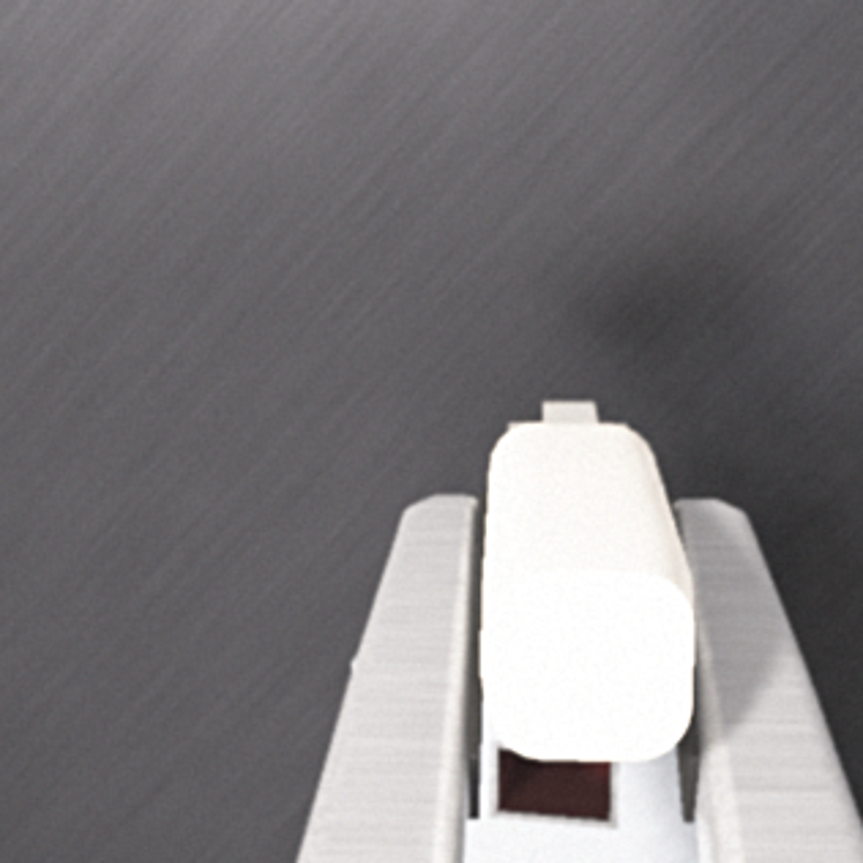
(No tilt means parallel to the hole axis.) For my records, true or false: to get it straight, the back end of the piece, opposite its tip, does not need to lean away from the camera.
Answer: False
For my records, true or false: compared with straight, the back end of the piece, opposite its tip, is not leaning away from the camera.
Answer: True
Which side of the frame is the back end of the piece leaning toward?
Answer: Right
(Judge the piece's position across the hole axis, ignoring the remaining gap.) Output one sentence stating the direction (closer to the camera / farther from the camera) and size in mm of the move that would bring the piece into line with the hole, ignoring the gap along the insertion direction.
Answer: Move it 36.2 mm farther from the camera.
